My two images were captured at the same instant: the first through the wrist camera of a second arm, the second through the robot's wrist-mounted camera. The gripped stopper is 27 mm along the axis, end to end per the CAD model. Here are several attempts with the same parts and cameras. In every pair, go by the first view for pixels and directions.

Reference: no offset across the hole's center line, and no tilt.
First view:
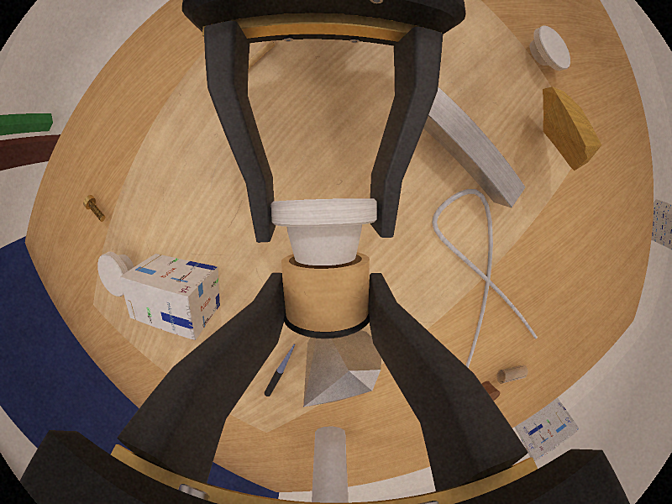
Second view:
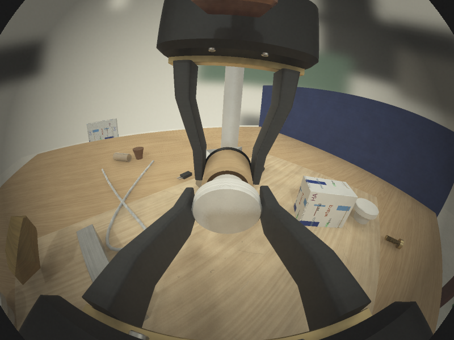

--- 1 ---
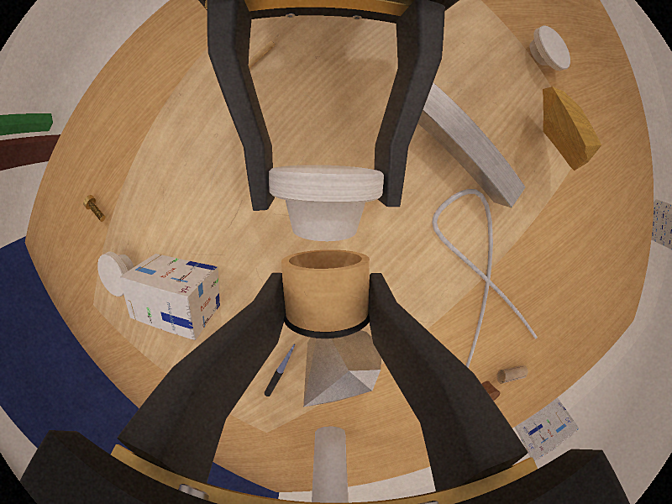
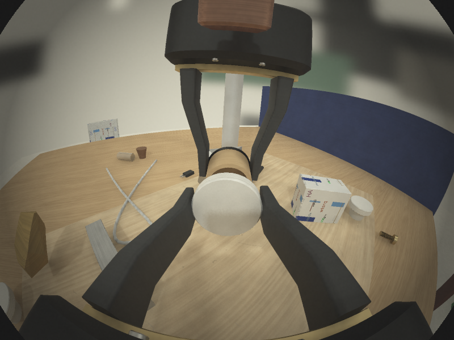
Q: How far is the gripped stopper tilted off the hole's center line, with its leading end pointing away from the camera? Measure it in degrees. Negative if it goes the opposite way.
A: +12
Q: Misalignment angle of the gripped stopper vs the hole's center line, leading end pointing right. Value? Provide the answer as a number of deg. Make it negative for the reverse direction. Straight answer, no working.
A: -3
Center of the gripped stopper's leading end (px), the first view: [324, 229]
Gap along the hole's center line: 14 mm

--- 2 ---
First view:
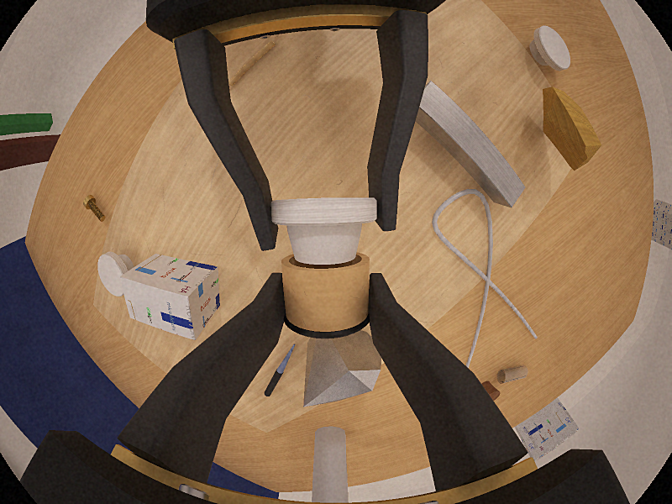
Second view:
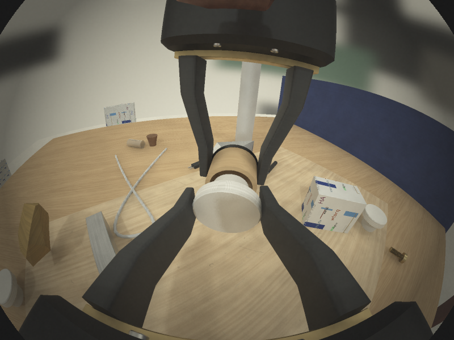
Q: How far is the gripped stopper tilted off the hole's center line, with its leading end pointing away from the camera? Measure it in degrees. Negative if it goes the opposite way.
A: 0
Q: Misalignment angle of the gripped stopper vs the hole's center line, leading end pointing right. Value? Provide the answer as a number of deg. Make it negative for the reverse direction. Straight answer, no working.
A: 0
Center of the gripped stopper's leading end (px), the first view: [325, 256]
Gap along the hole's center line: 1 mm

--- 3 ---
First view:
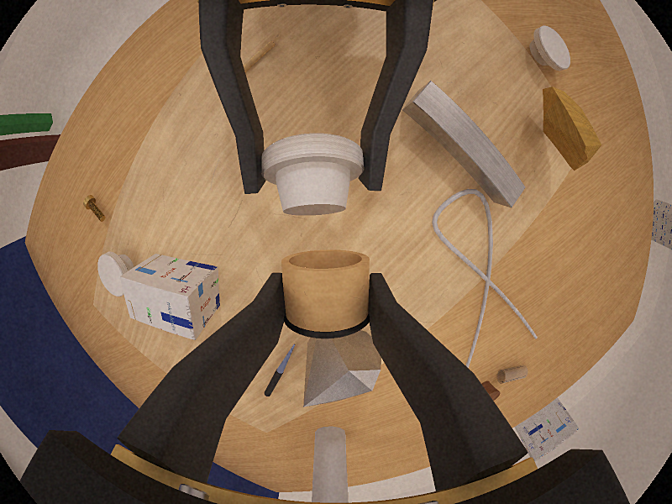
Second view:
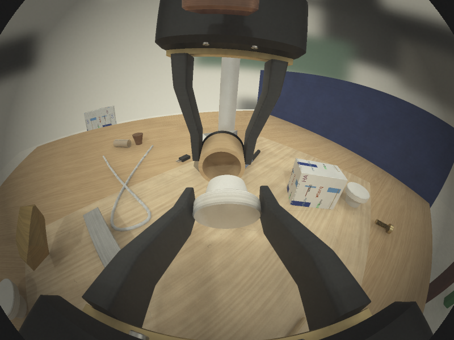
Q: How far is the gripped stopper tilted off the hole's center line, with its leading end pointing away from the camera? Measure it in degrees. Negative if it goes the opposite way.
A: -12
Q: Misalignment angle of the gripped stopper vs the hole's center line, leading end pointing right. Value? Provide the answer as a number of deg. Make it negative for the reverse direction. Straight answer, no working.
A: +1
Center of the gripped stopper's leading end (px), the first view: [314, 210]
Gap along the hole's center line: 23 mm
